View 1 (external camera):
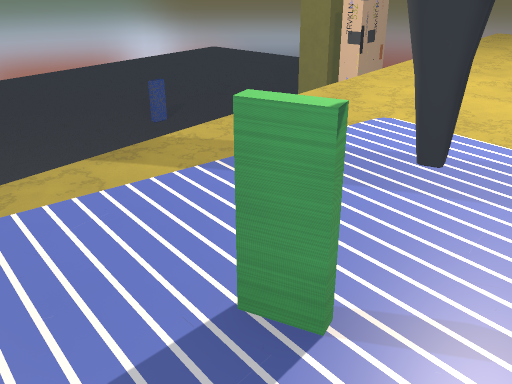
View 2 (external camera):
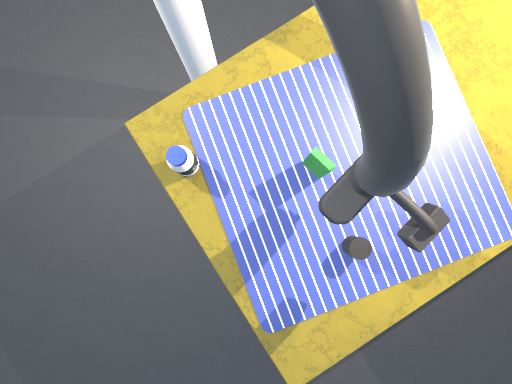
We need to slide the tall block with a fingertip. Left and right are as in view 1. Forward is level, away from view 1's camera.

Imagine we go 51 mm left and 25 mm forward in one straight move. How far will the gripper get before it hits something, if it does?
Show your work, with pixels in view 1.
Path of the gripper's tip: (431, 162) to (277, 139)
Height above the table: 82 mm to 82 mm
After 27 mm, a finger hits the tall block at (340, 106).
Answer: About 27 mm
